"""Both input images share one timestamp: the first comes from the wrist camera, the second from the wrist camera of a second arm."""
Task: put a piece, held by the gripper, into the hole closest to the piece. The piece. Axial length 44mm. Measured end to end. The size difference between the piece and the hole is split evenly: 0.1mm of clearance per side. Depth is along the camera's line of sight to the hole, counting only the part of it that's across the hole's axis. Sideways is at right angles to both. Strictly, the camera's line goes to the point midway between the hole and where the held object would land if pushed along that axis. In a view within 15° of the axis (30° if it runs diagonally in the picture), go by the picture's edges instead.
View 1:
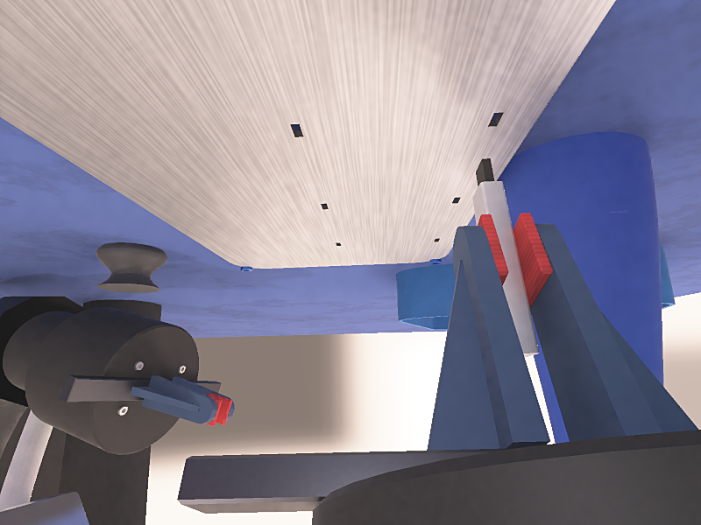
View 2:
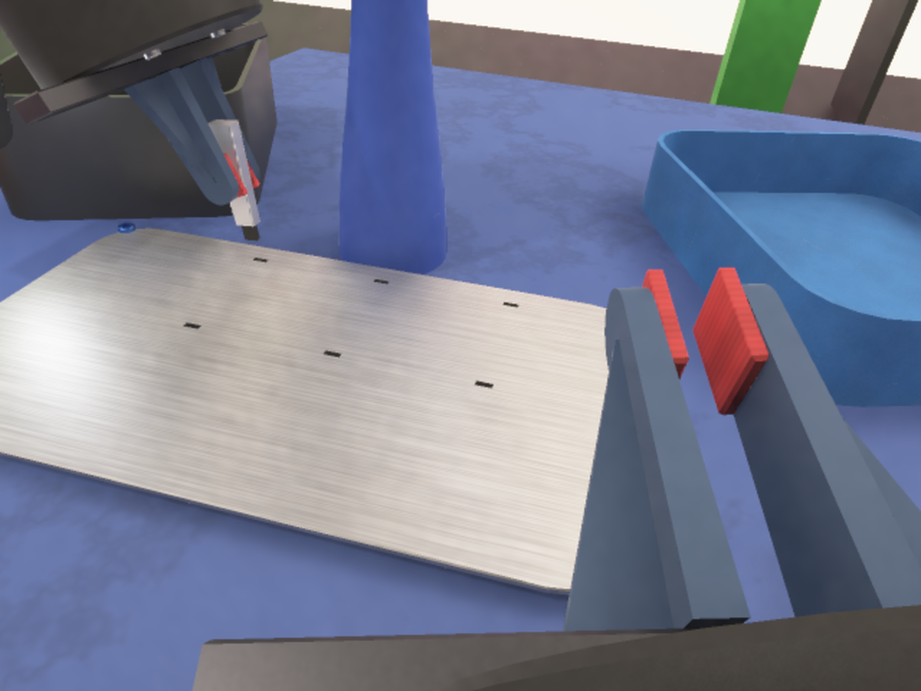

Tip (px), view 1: [482, 165]
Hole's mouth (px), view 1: [495, 119]
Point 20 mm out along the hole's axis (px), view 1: [504, 198]
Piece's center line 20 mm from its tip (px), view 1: [496, 244]
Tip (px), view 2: [252, 239]
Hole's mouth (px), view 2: [260, 260]
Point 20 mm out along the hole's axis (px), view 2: [253, 214]
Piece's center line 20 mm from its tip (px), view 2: [239, 189]
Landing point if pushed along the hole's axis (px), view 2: [256, 264]
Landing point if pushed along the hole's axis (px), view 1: [478, 121]
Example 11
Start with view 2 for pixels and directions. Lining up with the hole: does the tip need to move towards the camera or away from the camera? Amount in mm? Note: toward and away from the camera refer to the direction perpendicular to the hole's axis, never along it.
3.6 mm away
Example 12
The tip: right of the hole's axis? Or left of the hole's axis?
Left
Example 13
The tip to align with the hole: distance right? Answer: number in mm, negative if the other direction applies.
1.7
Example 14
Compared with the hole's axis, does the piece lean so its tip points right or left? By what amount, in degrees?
4.5 degrees right
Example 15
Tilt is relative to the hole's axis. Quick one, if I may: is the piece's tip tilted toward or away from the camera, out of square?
Toward
